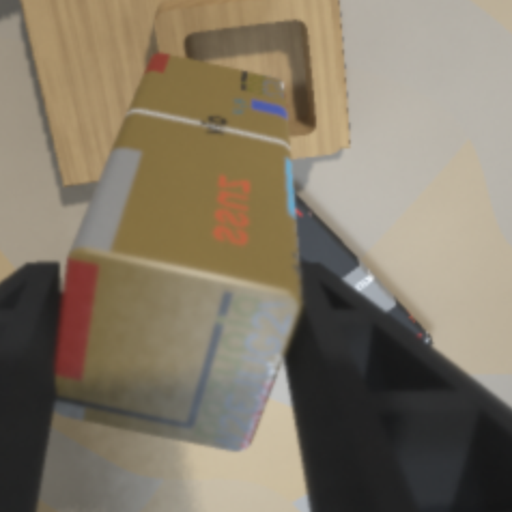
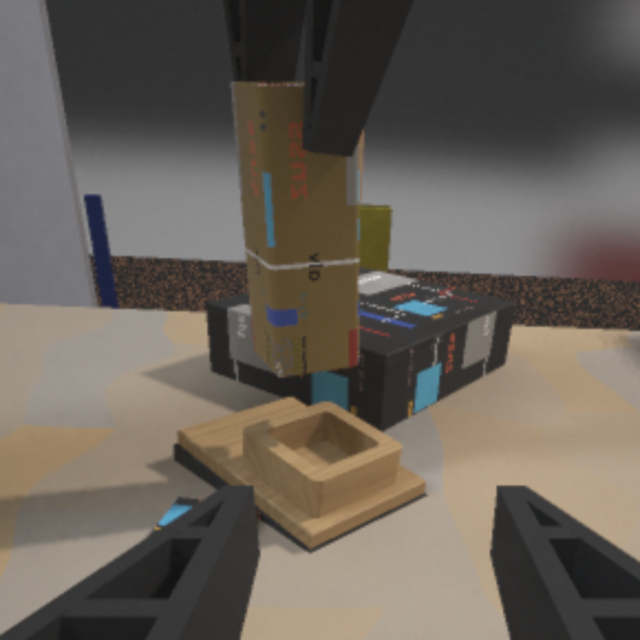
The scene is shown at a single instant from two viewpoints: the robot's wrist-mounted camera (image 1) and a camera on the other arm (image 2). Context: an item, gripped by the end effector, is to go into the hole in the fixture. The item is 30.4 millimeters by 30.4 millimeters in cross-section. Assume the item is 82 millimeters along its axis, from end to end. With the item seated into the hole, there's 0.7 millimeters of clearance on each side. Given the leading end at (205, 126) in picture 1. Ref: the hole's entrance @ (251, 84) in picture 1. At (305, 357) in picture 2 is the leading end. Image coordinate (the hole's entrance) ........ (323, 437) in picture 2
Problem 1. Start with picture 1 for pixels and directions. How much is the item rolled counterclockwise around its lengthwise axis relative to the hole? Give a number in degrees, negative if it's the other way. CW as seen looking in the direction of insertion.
-20

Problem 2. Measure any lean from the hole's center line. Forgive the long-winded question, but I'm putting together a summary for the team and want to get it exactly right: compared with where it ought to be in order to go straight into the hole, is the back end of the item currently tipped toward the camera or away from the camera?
Away

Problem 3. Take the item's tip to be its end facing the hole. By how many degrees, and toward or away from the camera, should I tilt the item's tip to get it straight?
2 degrees, away from the camera.

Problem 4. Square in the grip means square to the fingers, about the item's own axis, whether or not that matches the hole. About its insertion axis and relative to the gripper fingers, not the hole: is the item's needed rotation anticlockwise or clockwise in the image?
anticlockwise

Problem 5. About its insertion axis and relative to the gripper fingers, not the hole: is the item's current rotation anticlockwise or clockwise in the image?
clockwise

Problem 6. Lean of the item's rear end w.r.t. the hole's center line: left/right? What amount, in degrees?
left, 6°

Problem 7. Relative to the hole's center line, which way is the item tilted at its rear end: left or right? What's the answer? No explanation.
left
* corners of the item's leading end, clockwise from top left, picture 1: (153, 52), (284, 81), (253, 195), (131, 169)
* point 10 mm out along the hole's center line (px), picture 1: (255, 95)
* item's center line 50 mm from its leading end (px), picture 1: (186, 239)
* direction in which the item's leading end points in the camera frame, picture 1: [0.10, -0.59, 0.80]
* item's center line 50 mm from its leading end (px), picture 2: (298, 205)
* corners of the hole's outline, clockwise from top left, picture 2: (264, 431), (327, 410), (382, 444), (319, 469)
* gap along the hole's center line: 27 mm
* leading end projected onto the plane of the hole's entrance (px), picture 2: (301, 423)
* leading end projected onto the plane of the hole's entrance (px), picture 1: (202, 92)

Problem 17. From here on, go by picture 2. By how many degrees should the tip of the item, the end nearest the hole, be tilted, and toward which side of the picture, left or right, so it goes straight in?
6° to the left

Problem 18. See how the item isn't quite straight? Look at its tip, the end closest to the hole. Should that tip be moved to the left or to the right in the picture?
Left

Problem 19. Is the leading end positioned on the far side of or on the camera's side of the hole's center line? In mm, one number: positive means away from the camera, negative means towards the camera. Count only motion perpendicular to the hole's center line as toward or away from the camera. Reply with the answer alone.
+9
